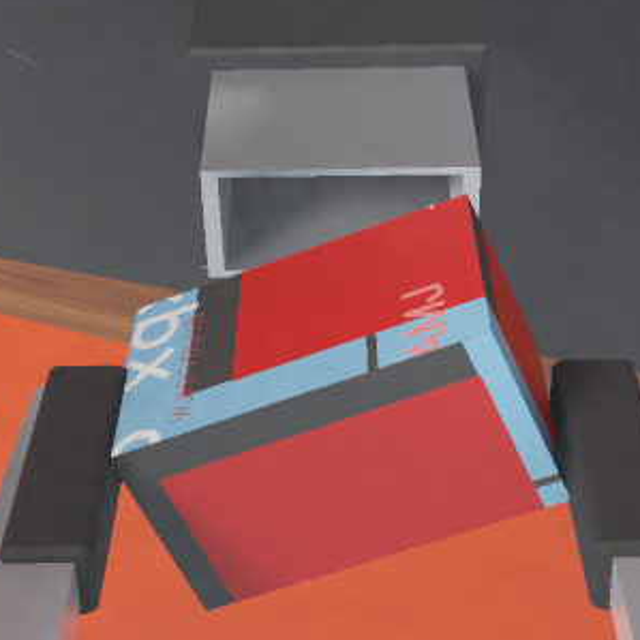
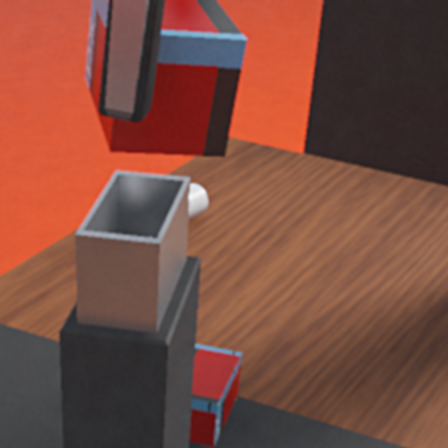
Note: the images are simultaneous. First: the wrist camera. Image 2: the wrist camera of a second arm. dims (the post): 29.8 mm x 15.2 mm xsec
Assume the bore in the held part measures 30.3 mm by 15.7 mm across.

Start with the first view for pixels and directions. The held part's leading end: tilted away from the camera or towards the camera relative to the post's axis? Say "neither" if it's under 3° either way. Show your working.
Leading end at [338, 325]
10 mm back along its center line: [339, 401]
If it were straight, that would be at [339, 410]
The difference has a component of 8.2 px towards the camera
At about 7.71 px/mm, that's 8.2 / 7.71 = 1.1 mm
Its tail end leans asin(1.1 / 10) = 6° that way, so its leading end points away from the camera
Answer: away
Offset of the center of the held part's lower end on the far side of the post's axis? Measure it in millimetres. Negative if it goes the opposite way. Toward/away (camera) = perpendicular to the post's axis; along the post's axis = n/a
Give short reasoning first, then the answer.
The first view: leading end at [338, 325], post at [341, 223]
The second view: leading end at [150, 116], post at [136, 204]
Let g be the gap along the axis, d the offset away from the first view's camera, and s the offset to the right in the first view
s ≈ -0.5 mm
In the first view it looks 9.6 mm out along the axis: 0.67 g + 0.74 d = 9.6
In the second view it looks 2.1 mm across the axis (right is positive): -0.98 d - 0.21 s = 2.1
Solving: g = 16.6 mm, d = -2.0 mm
Answer: -2.0
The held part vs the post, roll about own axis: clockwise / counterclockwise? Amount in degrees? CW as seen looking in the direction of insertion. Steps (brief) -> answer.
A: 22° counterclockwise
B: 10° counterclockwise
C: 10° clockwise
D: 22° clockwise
Across its leading end, its midline runs from [180, 379] to [502, 269]
Matched to the post, that would run from [164, 327] to [513, 323]
So it's rolled about 22° counterclockwise
Answer: A
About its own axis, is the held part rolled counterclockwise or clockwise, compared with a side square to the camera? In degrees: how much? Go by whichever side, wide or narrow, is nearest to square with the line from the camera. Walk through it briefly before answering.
Across its leading end, its midline runs from [180, 379] to [502, 269]
Square to the camera, that would run from [163, 327] to [513, 324]
So it's rolled about 22° counterclockwise
Answer: counterclockwise, 22°
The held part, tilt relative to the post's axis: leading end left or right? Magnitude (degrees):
0°
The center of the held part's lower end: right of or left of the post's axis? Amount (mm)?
left, 0.5 mm
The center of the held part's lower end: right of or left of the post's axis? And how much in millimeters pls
left, 0.5 mm
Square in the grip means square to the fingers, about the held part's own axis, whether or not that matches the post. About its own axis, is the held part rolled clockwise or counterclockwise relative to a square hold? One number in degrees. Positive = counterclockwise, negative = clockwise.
22
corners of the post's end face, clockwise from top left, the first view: [200, 171], [481, 166], [475, 273], [208, 277]
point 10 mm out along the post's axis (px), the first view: [342, 291]
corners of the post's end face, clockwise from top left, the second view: [115, 170], [190, 177], [160, 243], [75, 234]
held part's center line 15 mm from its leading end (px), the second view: [161, 27]
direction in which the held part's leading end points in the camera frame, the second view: [-0.10, 0.77, 0.63]
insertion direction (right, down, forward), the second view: [0.01, 0.79, 0.61]
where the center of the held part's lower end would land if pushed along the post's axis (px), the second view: [147, 204]
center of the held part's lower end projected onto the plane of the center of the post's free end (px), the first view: [336, 209]
